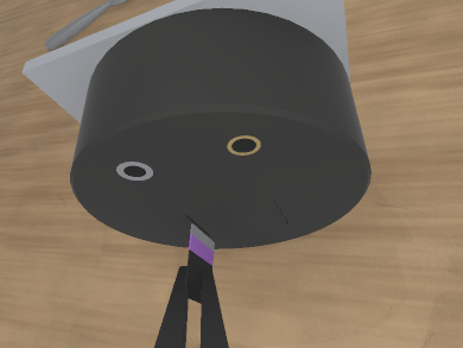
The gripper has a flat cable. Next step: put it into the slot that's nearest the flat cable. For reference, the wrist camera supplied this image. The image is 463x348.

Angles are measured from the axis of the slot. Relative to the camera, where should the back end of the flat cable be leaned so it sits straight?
Toward the camera
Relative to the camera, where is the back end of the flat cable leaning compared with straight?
Away from the camera
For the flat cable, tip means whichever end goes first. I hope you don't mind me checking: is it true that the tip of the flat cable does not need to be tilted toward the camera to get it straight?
Yes
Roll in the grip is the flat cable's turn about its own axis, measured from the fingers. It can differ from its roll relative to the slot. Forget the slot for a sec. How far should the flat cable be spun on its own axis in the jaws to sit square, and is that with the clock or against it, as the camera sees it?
22 degrees with the clock
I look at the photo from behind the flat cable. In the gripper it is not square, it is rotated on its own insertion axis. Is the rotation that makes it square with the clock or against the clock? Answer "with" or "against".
with
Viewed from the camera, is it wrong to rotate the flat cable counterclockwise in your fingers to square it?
Yes
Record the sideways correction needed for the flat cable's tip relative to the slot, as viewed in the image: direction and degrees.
Left, 5°
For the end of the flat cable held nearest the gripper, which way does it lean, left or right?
left
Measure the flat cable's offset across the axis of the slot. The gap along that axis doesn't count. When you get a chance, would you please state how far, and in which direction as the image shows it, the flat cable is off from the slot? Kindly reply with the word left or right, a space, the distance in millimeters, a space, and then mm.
right 2.2 mm
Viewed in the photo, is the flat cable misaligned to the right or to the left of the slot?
Right
